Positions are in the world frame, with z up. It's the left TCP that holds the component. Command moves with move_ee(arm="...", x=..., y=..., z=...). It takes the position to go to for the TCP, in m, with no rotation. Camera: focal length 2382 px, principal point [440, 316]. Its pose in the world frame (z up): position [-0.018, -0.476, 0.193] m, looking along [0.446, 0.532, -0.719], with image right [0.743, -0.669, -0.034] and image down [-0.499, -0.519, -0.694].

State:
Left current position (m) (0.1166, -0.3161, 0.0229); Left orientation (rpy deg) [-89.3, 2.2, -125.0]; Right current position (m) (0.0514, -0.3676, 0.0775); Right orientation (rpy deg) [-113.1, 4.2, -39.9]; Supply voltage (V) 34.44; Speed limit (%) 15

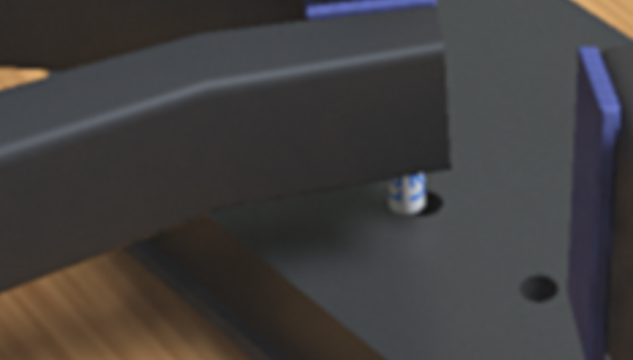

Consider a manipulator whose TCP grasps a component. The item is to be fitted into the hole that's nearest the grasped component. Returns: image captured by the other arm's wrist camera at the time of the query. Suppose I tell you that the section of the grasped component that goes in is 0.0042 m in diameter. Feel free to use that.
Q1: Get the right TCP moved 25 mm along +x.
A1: move_ee(arm="right", x=0.0764, y=-0.3676, z=0.0775)
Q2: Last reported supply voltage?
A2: 34.44 V
